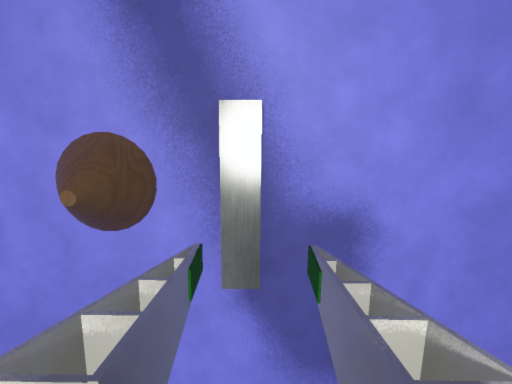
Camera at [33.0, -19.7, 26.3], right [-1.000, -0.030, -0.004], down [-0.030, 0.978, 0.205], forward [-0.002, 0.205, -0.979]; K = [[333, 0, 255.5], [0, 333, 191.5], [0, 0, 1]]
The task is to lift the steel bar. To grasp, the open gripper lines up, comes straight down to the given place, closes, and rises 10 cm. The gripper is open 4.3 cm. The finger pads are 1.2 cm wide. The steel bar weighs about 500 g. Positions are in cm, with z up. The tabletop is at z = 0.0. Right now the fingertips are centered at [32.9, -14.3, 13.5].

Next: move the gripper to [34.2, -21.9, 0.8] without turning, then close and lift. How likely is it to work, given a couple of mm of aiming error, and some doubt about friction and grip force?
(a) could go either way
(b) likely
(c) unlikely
c
